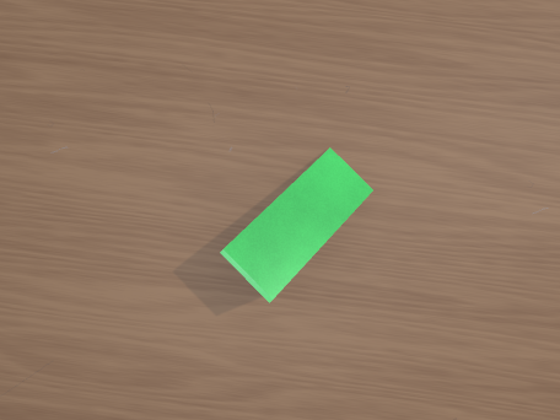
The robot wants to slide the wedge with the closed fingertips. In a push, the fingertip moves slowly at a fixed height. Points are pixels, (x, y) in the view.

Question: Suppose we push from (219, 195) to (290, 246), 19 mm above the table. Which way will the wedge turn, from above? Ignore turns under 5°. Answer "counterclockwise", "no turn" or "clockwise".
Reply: counterclockwise
